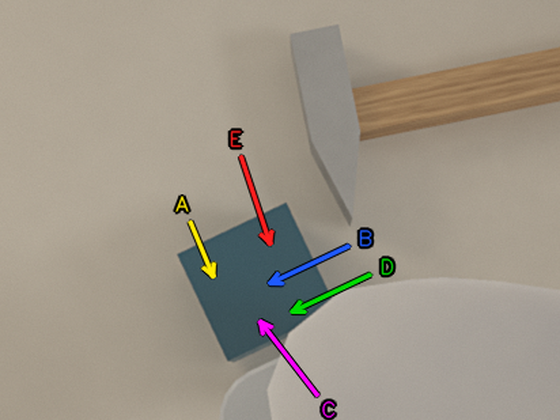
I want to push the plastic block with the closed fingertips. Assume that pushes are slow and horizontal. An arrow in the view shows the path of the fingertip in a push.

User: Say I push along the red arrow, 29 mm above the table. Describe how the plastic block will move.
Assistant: It slides, and turns clockwise by about 10° (seen from above).
